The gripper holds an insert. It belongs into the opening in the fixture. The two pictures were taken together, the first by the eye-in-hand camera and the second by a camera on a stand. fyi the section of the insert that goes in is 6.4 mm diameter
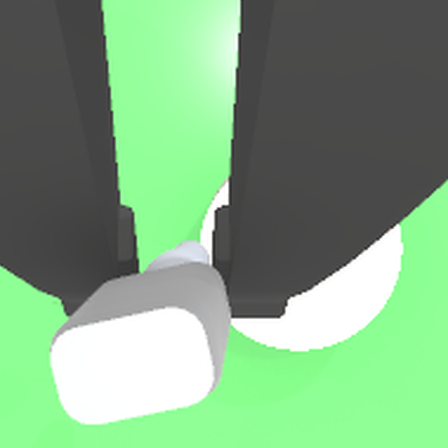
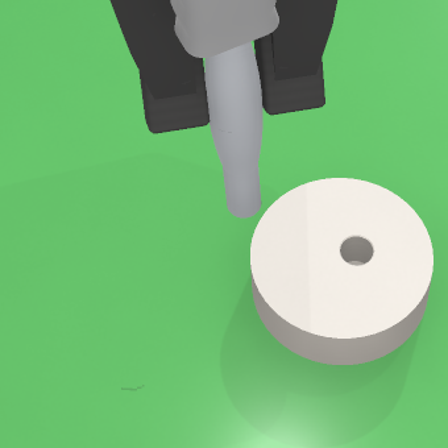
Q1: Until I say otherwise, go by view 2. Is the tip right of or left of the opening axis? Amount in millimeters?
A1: left, 21.6 mm
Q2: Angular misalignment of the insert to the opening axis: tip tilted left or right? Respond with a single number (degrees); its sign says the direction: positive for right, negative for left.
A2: 1.0
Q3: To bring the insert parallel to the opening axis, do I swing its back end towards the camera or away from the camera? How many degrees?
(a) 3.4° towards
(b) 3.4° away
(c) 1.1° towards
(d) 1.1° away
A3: a
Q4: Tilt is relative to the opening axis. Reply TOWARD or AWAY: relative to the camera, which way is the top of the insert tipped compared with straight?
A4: AWAY
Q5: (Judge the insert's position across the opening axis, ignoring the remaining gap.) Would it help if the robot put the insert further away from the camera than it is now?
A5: Yes
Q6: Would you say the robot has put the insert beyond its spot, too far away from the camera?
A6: No
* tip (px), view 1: (190,259)
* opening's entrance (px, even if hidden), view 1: (318,251)
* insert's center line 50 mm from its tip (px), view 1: (161,313)
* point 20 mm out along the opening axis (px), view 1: (324,273)
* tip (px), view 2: (244,204)
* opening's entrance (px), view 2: (356,250)
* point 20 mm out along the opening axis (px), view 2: (360,198)
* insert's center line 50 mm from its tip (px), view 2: (226,21)
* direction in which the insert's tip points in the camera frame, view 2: [0.08, 0.61, 0.79]
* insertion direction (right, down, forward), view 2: [0.07, 0.57, 0.82]
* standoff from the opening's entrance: 22.2 mm
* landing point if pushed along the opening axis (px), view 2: (248,261)
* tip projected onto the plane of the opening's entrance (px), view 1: (198,236)
